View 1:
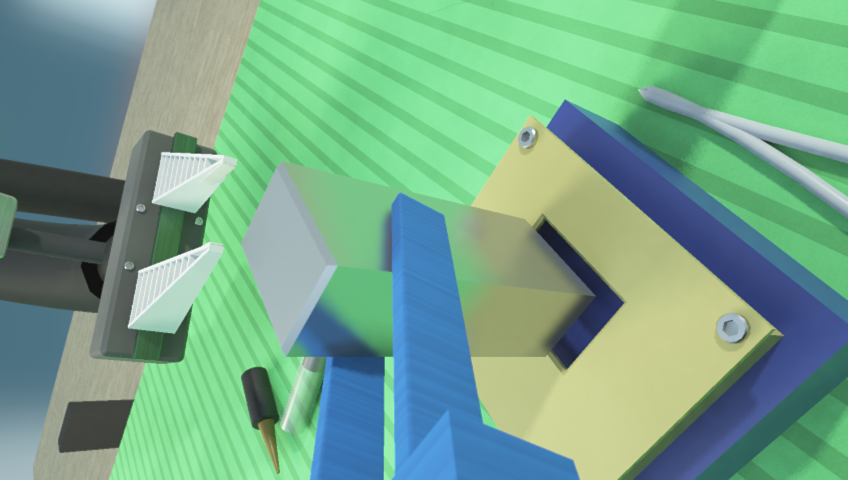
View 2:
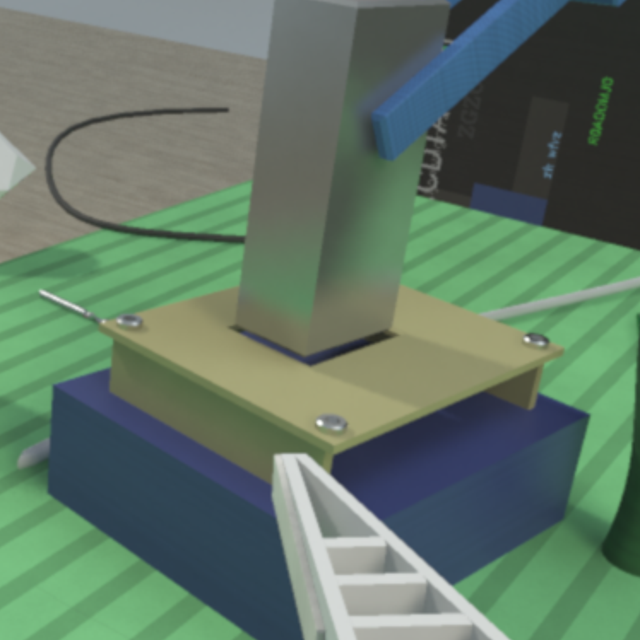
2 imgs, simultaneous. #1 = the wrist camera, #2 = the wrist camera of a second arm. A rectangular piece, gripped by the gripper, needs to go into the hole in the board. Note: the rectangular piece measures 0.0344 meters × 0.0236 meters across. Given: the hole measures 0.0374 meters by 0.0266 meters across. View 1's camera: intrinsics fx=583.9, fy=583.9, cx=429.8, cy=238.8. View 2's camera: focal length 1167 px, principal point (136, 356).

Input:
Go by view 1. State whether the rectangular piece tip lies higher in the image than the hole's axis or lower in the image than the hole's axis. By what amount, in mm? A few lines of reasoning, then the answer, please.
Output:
Leading end at (537, 285), hole at (552, 291)
Gap along the axis ≈ 1.6 mm
Pushed straight in, it lands at (541, 286)
Its miss has a component of 3.7 px up in the image
Scale that way ≈ 3.39 px/mm
Offset = 3.7 / 3.39 = 1.1 mm
So: higher, 1.1 mm
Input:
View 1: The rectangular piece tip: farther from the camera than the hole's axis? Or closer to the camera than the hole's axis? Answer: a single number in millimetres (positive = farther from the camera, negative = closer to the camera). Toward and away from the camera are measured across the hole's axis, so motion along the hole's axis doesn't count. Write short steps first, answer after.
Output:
View 1: leading end at (537, 285), hole at (552, 291)
View 2: leading end at (313, 329), hole at (317, 330)
Let g be the gap along the axis, d the offset away from view 1's camera, and s the offset downward in view 1
s ≈ -1.1 mm
In view 1 it looks 4.5 mm out along the axis: 0.61 g + 0.79 d = 4.5
In view 2 it looks -0.1 mm out along the axis: 0.93 g - 0.38 d = -0.1
Solving: g = 1.7 mm, d = 4.4 mm
So: 4.4
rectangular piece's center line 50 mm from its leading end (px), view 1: (407, 269)
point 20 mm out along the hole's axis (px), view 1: (506, 285)
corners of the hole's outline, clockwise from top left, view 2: (231, 327), (325, 299), (402, 332), (309, 364)
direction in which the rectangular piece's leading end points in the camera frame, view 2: [-0.08, 0.91, 0.40]
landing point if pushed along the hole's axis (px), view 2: (312, 335)
